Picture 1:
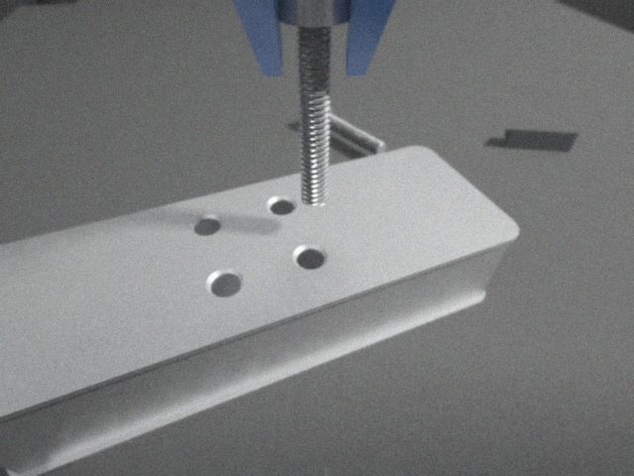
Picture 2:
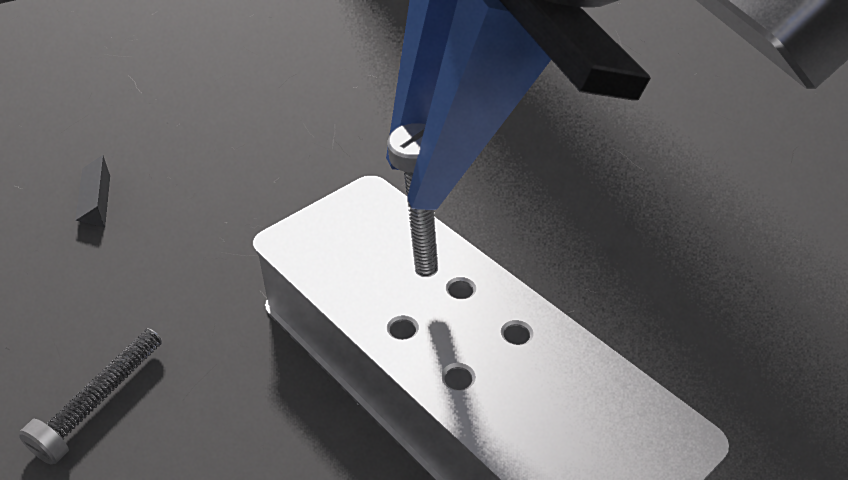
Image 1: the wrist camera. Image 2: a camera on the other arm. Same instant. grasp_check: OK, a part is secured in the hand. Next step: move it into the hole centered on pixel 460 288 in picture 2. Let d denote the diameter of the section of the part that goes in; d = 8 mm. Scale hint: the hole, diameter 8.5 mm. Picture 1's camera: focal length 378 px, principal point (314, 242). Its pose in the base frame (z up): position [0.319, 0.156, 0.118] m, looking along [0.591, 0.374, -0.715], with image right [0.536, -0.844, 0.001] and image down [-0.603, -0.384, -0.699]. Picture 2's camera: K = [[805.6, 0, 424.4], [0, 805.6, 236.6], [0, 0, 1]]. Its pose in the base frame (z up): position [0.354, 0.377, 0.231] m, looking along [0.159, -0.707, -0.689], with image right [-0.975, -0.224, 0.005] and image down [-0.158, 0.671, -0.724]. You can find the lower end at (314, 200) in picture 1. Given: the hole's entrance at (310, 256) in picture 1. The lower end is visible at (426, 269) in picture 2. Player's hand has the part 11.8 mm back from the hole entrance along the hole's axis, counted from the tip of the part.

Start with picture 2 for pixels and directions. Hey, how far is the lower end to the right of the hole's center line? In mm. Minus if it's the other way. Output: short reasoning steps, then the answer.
Lower end at (426, 269), hole at (460, 288)
Gap along the axis ≈ 11.8 mm
Pushed straight in, it lands at (426, 294)
Its miss has a component of 34.5 px to the left
Scale that way ≈ 3.02 px/mm
Offset = 34.5 / 3.02 = 11.4 mm
=> -11.4
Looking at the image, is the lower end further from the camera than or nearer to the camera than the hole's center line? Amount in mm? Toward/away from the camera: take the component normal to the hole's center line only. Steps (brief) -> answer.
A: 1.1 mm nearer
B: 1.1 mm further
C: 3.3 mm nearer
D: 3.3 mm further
Picture 2: lower end at (426, 269), hole at (460, 288)
Picture 1: lower end at (314, 200), hole at (310, 256)
Let g be the gap along the axis, d the offset away from picture 2's camera, and s the offset to the right in picture 2
s ≈ -11.4 mm
In picture 2 it looks 5.4 mm out along the axis: 0.68 g + 0.73 d + 0.02 s = 5.4
In picture 1 it looks 16.6 mm out along the axis: 0.67 g - 0.28 d - 0.68 s = 16.6
Solving: g = 11.8 mm, d = -3.3 mm
=> C
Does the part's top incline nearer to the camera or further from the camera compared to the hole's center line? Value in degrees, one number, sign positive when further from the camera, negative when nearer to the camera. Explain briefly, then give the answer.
Lower end at (426, 269)
50 mm back along its center line: (415, 146)
If it were straight, that would be at (427, 143)
The difference has a component of 3.0 px nearer to the camera
At about 2.2 px/mm, that's 3.0 / 2.2 = 1.4 mm
Its top leans asin(1.4 / 50) = 2° that way, so its lower end points further from the camera
=> -2
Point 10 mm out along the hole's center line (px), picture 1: (310, 232)
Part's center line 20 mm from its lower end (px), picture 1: (314, 137)
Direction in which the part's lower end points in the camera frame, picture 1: [0.00, 0.75, 0.66]
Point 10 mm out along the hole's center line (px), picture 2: (462, 267)
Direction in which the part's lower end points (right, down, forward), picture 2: [0.06, 0.71, 0.71]
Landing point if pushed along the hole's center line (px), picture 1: (314, 229)
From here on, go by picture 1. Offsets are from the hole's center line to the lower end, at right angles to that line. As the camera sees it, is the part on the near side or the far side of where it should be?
the far side
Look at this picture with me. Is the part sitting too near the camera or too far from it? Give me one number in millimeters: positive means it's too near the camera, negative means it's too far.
-11.8 mm
